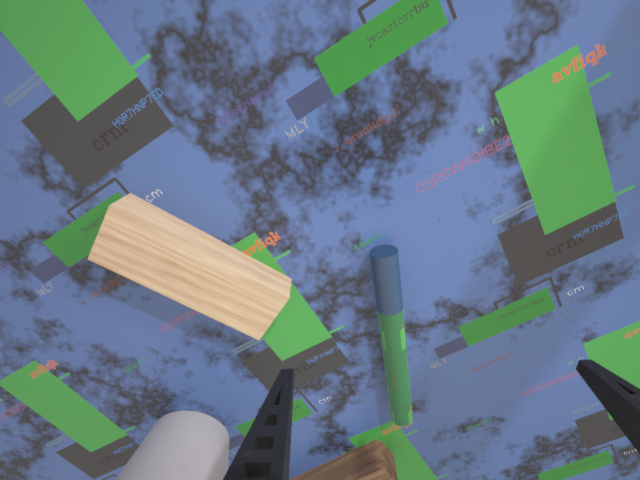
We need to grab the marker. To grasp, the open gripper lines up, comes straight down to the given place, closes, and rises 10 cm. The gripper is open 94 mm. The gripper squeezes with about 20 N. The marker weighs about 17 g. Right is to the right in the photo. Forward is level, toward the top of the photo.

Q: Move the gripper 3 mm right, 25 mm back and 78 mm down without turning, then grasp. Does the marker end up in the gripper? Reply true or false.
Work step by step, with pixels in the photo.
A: Open fingertips: [308, 300] and [473, 295]
Their height above the table: 21 mm
Way in: clear.
Between the pads: nothing. They close 5 mm short of it.
Answer: false

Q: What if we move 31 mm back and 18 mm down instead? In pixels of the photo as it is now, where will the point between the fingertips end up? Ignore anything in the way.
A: [411, 392]

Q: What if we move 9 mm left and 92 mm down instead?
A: [369, 247]
